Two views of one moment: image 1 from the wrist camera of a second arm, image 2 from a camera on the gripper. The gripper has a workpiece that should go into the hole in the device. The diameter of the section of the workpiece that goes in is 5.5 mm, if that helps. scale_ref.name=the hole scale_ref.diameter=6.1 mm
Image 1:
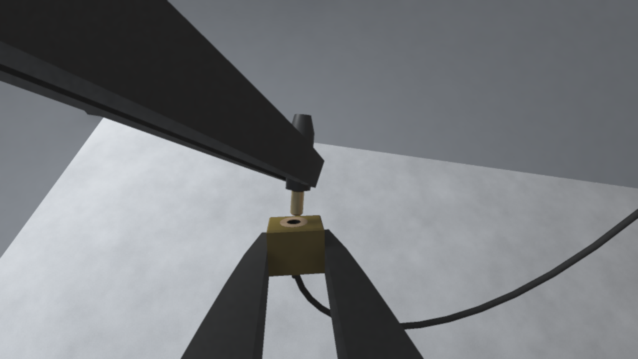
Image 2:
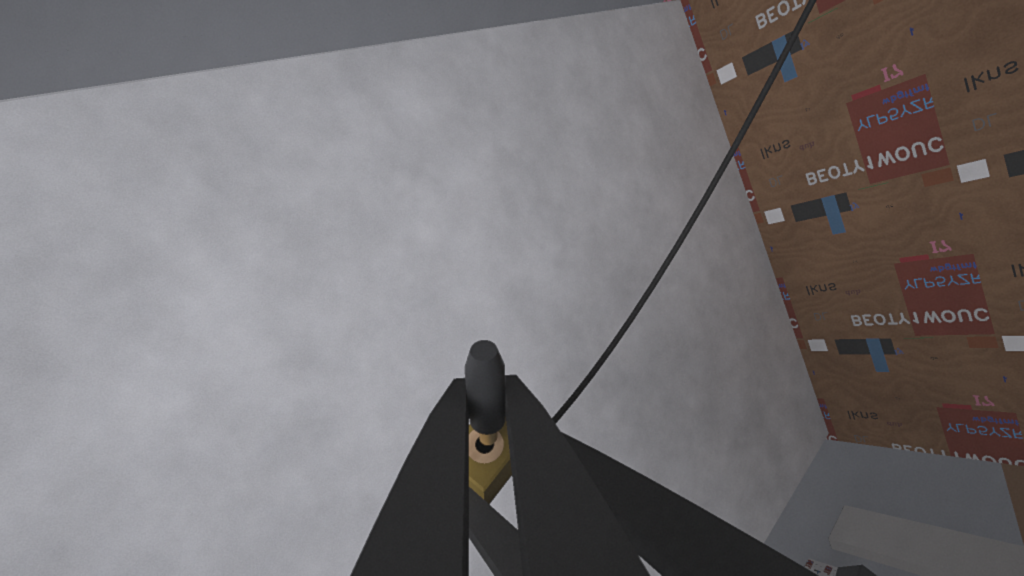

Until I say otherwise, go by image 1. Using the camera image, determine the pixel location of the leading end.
(296, 214)
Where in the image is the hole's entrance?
(293, 221)
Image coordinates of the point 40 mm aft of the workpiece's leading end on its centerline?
(302, 119)
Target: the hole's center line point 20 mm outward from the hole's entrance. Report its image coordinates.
(292, 176)
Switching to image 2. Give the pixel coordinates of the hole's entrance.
(484, 444)
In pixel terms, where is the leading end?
(488, 438)
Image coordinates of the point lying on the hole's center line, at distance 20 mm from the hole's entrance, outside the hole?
(483, 416)
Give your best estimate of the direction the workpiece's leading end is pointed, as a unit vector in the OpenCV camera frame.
[0.00, 0.74, 0.67]
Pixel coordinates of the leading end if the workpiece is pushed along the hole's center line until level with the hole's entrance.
(488, 442)
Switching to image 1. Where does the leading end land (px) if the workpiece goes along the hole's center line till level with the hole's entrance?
(296, 222)
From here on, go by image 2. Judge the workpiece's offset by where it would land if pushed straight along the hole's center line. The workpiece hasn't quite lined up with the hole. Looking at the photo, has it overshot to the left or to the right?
It has overshot to the right.
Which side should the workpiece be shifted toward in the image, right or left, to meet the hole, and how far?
Left, 1 mm
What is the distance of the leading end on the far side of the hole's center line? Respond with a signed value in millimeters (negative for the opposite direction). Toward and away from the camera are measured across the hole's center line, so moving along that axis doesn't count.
0
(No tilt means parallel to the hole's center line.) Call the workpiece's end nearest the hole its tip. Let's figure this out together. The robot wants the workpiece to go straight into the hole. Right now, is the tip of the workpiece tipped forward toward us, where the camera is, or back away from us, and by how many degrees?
Forward toward us, 8 degrees.
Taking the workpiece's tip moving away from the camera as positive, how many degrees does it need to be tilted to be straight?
8°
